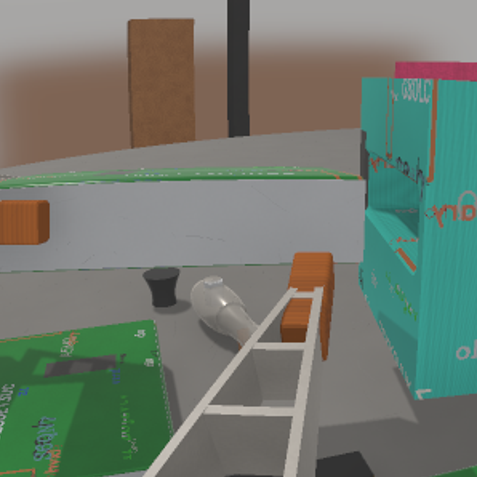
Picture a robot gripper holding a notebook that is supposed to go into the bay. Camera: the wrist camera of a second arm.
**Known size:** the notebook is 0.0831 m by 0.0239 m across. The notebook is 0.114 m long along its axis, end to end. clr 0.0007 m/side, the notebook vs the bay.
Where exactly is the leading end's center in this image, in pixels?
(337,206)
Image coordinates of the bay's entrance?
(385,200)
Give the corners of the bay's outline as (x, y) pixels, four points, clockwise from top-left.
(365,150), (418,188), (414,273), (364,208)
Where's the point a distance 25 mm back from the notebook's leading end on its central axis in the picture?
(262,206)
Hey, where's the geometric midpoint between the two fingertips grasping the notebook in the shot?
(93,209)
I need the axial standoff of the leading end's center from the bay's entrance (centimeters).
1.85
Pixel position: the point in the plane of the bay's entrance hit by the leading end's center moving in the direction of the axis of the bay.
(391,204)
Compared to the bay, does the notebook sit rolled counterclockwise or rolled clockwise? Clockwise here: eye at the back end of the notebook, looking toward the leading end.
Counterclockwise
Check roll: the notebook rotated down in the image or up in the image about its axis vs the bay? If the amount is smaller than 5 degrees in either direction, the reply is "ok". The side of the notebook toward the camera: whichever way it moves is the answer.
Up
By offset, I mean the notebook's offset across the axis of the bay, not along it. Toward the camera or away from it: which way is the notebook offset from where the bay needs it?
Toward
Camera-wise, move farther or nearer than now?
Farther
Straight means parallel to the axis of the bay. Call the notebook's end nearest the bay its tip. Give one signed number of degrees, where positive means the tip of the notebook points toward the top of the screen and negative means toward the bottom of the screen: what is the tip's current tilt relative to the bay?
-2
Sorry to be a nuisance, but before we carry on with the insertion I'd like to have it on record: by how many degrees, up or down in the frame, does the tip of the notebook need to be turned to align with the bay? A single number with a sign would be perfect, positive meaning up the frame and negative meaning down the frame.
+2°
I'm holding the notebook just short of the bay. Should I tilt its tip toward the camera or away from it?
Toward the camera.
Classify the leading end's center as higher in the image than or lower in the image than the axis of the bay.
Lower
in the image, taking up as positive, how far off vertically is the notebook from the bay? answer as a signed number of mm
-1.5 mm
